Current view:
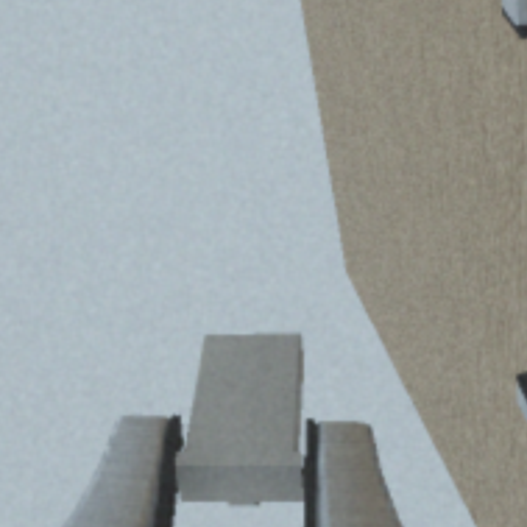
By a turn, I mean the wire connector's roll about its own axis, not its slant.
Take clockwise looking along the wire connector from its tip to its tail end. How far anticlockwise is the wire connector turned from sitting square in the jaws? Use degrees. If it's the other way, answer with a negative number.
-5
